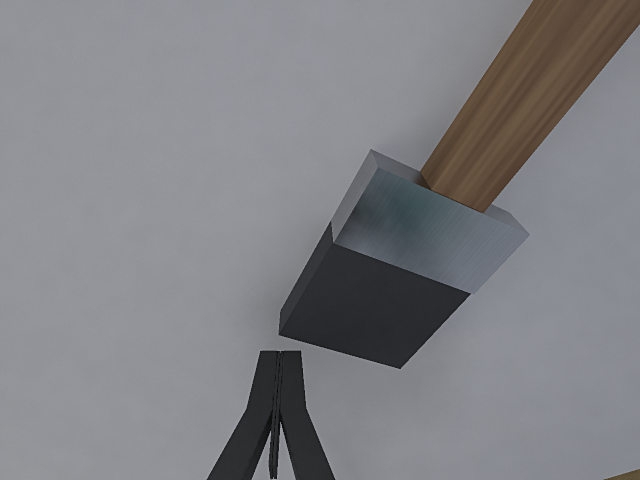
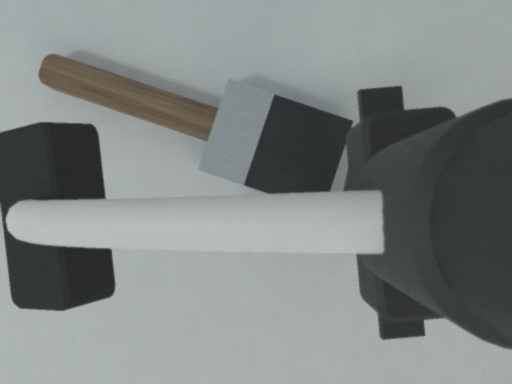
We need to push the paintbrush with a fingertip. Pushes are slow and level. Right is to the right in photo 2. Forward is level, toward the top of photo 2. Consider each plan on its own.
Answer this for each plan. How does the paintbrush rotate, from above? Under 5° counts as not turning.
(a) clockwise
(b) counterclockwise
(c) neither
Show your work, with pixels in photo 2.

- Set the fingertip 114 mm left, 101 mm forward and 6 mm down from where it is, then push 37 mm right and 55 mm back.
Center of mass: (221, 128)
Path: (137, 25) to (205, 125)
Looking along the push, its line passes 7 mm right of the center of mass.
Pushing on the right turns it counterclockwise.
Answer: b

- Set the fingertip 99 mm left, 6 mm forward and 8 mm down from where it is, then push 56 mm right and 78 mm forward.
Center of mass: (221, 128)
Path: (164, 198) to (265, 57)
Looking along the push, its line passes 3 mm left of the center of mass.
The fingertip meets that side 73° from head-on, so it slides along it, and the force ends up left of the center of mass.
That turns it clockwise.
Answer: a

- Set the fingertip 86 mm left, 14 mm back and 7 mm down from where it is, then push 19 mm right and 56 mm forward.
Center of mass: (221, 128)
Path: (187, 233) to (221, 131)
The line of the push goes through the center of mass.
That leaves almost no lever to turn it.
Answer: c

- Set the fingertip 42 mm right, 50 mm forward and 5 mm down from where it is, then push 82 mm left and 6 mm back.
Center of mass: (221, 128)
Path: (421, 116) to (272, 127)
Looking along the push, its line passes 2 mm left of the center of mass.
That leaves almost no lever to turn it.
Answer: c

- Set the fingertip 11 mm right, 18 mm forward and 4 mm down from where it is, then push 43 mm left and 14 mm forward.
Center of mass: (221, 128)
Path: (365, 176) to (286, 149)
The line of the push goes through the center of mass.
That leaves almost no lever to turn it.
Answer: c
